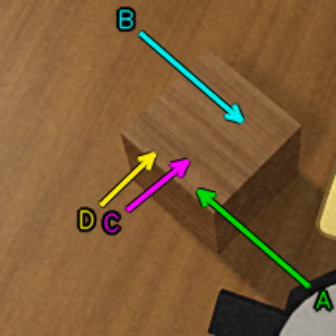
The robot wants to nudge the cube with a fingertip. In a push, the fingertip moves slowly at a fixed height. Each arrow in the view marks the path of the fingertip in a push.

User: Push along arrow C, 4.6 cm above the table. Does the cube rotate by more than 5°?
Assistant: No.
